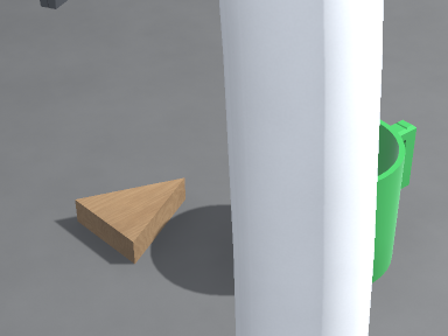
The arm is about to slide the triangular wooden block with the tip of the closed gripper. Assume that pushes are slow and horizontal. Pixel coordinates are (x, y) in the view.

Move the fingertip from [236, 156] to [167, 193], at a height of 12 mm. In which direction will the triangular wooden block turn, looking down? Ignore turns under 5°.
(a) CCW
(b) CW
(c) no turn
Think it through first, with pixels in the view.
In the view, it goes mostly left.
The center of mass is at [132, 216]. Projected to the push's height, it's at [131, 212].
The push's line passes through the center of mass.
Pushing left, through the center of mass, slides it with almost no turn.
Answer: c
